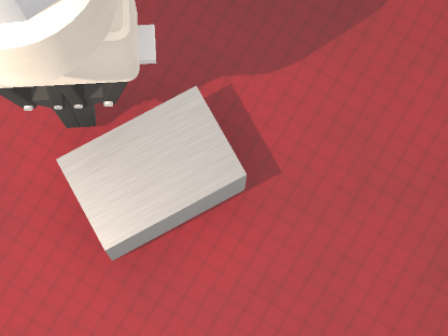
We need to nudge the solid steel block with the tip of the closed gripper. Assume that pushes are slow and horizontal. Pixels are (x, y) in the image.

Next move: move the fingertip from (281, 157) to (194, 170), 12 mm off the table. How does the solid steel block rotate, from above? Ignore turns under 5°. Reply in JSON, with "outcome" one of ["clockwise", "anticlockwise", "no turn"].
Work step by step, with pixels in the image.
In the image, it goes mostly left.
The center of mass is at (153, 175).
The push's line passes through the center of mass.
Pushing left, through the center of mass, slides it with almost no turn.
Answer: {"outcome": "no turn"}
